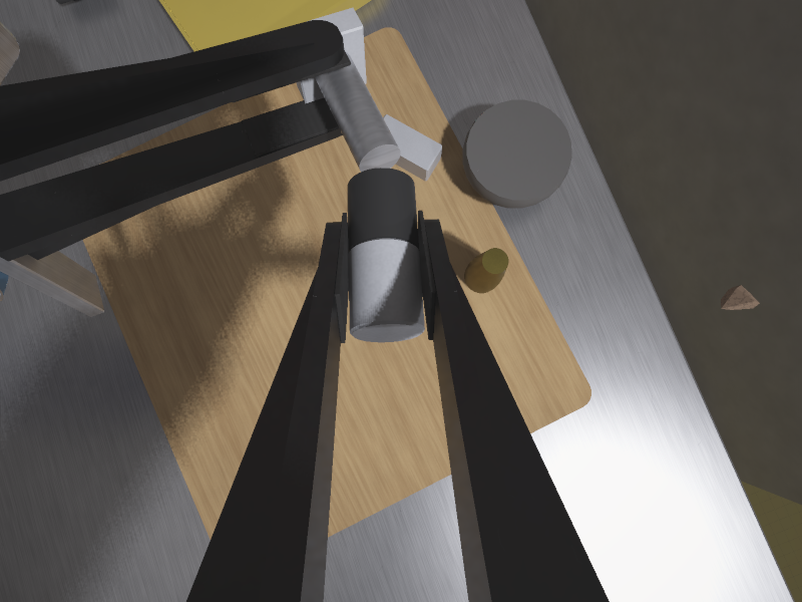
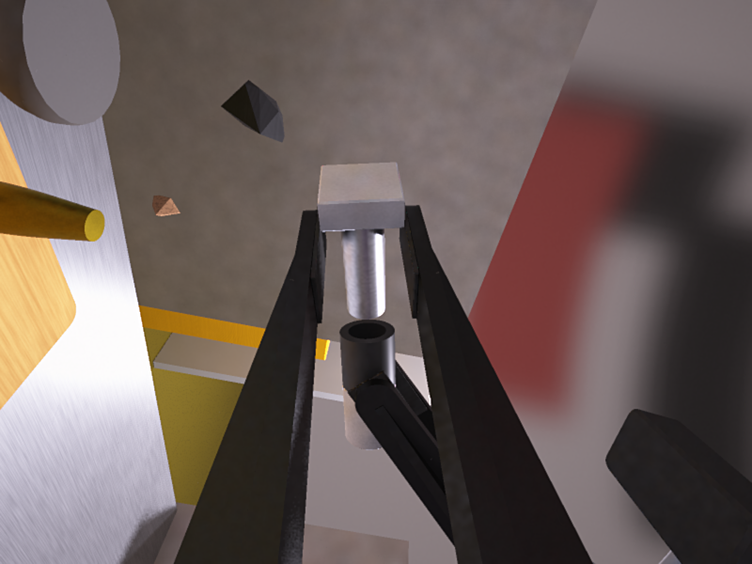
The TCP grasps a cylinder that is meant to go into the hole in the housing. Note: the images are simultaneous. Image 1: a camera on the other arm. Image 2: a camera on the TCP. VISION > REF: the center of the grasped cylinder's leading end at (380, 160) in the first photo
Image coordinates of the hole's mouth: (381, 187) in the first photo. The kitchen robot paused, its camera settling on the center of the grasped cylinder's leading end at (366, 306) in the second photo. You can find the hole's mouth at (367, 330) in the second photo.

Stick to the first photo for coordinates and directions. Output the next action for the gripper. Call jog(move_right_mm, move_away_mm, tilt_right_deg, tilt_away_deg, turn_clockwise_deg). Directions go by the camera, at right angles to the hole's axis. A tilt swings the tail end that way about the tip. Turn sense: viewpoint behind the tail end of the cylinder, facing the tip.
jog(-0.1, 0.0, 21, -1, 0)
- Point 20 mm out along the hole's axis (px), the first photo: (378, 127)
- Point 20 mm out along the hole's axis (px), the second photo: (365, 273)
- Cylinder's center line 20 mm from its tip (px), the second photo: (363, 257)
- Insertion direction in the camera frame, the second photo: [0.03, 0.95, 0.32]
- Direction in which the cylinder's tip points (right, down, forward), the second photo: [0.02, 0.77, 0.64]
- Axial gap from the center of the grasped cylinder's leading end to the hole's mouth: 8.8 mm
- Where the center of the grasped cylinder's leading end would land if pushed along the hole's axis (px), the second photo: (367, 330)
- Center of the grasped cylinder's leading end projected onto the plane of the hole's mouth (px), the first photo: (381, 187)
